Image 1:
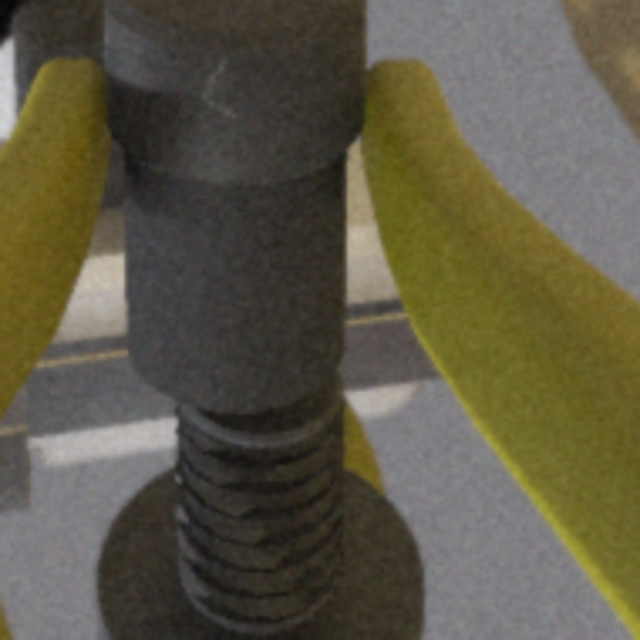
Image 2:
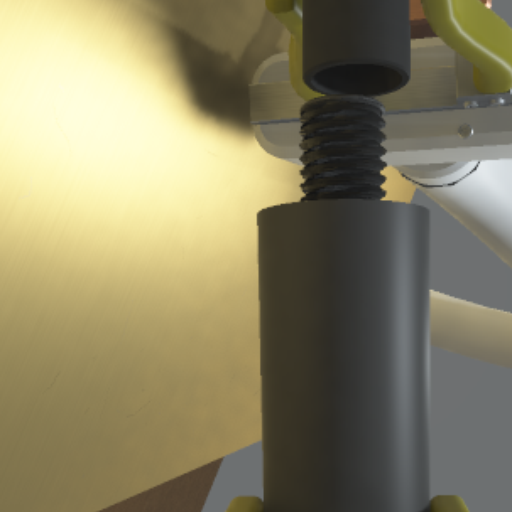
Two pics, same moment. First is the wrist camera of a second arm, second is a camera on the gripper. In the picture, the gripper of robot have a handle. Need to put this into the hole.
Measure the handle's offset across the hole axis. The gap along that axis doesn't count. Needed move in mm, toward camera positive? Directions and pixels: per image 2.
-1.6 mm

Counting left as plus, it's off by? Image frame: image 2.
2.7 mm

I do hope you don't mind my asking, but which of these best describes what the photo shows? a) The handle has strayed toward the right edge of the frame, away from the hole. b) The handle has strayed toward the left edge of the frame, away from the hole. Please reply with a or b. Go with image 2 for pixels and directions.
b

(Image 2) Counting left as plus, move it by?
-2.7 mm
